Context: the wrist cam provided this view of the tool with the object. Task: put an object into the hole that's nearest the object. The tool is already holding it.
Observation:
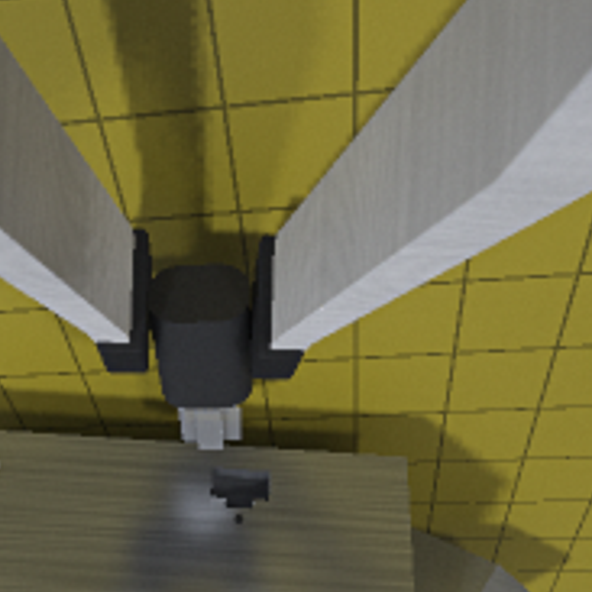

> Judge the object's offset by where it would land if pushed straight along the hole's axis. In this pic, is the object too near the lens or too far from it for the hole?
Too far
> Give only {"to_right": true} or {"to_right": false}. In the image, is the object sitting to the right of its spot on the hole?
{"to_right": false}
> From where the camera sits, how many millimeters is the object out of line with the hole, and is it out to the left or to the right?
6.8 mm, to the left
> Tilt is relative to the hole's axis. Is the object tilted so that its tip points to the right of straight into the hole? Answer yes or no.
yes
